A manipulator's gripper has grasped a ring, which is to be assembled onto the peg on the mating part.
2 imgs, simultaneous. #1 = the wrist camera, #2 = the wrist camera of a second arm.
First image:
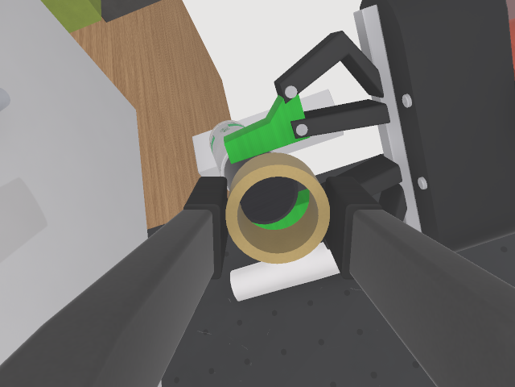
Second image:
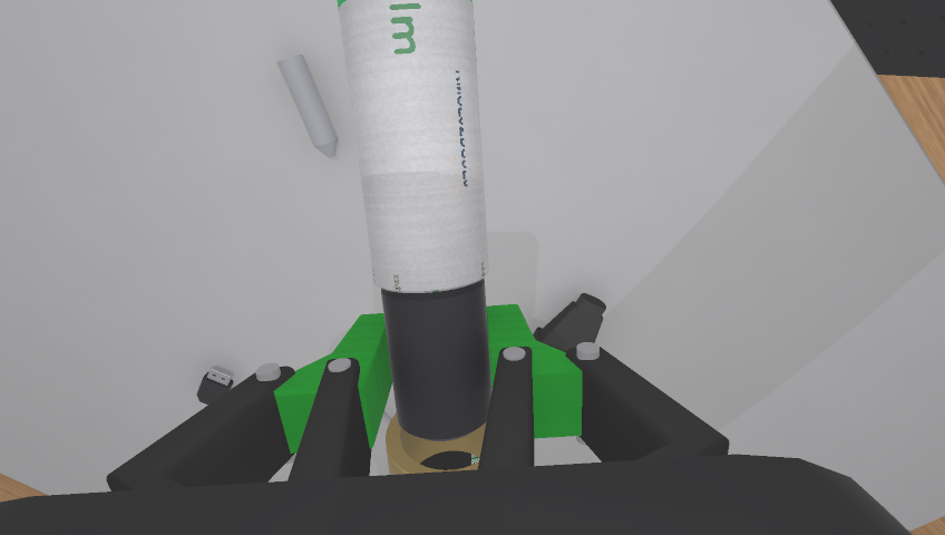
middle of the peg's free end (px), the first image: (267,194)
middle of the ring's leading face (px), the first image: (274,197)
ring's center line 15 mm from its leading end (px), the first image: (276,209)
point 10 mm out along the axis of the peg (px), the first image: (272,202)
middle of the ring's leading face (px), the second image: (449,429)
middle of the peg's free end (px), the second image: (445,415)
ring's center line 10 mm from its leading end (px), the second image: (450,457)
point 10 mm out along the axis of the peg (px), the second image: (448,447)
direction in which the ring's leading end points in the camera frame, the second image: [-0.01, -0.92, -0.40]
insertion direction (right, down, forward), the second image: [-0.07, -0.97, -0.25]
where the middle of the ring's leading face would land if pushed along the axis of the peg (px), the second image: (448,420)
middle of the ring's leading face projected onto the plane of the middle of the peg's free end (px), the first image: (272,194)
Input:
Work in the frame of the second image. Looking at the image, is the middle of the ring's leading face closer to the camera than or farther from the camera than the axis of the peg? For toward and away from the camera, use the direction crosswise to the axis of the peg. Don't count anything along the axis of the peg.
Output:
closer
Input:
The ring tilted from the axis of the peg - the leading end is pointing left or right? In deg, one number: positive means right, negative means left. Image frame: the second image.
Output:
2
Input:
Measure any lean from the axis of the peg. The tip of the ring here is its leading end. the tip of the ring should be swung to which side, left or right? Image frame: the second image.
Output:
left
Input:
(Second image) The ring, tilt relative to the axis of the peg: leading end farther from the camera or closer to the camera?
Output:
closer
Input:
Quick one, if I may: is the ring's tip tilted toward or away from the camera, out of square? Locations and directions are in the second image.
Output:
Toward
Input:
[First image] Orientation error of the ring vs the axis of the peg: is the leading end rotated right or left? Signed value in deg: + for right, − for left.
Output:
10
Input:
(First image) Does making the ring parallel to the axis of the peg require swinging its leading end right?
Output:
no
